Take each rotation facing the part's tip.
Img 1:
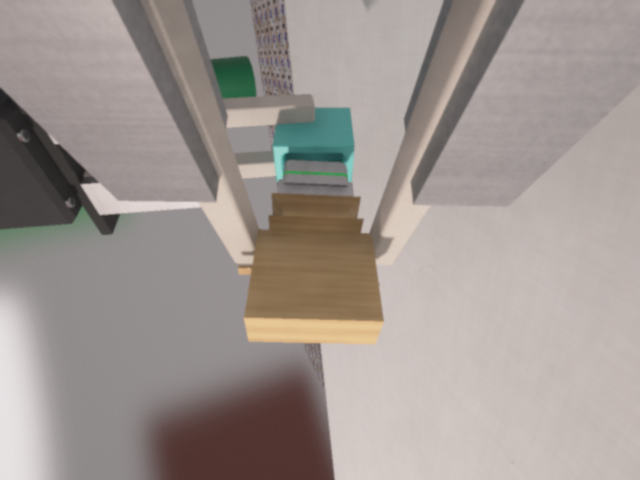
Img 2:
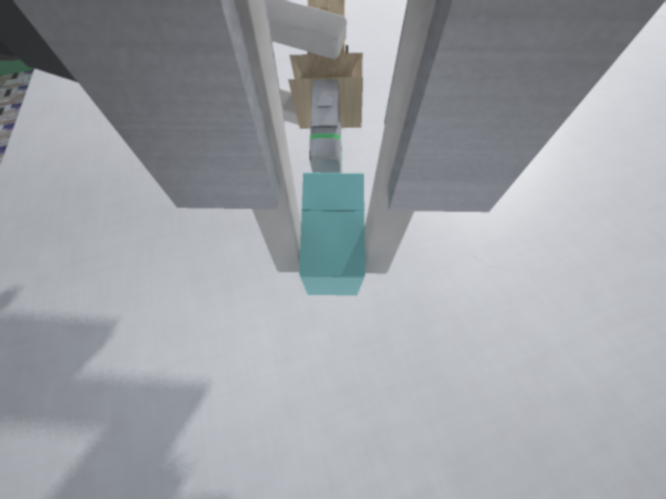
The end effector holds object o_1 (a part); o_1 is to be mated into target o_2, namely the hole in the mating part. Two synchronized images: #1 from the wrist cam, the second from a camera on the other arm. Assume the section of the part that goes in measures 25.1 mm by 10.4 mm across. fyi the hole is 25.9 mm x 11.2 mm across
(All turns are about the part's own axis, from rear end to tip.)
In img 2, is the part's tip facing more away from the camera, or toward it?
Toward
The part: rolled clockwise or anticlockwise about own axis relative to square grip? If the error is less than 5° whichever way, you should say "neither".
neither
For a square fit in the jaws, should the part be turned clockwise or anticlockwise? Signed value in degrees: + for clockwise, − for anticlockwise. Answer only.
2
